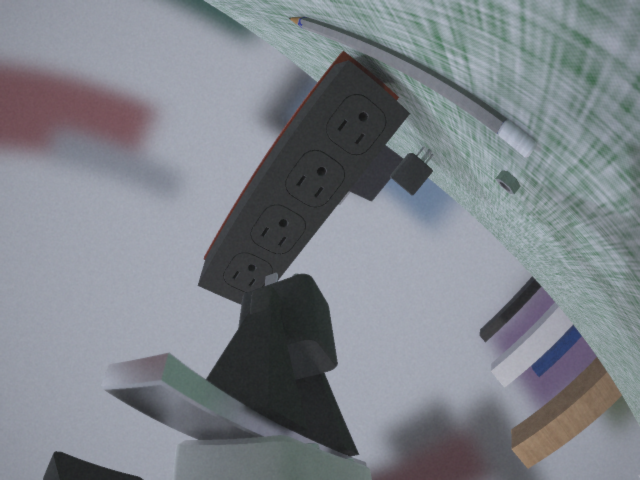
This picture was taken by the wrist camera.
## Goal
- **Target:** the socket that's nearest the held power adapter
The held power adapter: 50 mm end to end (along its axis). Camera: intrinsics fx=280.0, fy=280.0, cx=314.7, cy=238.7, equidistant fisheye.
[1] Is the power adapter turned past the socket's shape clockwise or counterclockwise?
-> clockwise

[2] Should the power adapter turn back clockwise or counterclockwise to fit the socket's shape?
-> counterclockwise

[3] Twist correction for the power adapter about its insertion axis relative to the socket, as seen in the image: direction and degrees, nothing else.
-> counterclockwise 31.0°

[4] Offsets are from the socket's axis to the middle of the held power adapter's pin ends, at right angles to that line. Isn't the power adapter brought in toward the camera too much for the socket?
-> No

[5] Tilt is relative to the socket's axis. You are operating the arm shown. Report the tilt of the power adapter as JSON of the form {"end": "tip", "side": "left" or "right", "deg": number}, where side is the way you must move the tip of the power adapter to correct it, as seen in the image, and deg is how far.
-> {"end": "tip", "side": "left", "deg": 3.8}

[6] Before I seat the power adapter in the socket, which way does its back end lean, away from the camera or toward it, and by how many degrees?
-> Away from the camera, by 3.8 degrees.

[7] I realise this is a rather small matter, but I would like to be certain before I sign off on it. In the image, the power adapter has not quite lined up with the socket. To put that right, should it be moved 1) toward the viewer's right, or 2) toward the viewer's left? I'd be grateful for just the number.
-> 2

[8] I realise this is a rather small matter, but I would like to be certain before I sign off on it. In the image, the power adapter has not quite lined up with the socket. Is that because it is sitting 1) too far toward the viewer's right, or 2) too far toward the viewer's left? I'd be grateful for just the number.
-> 1
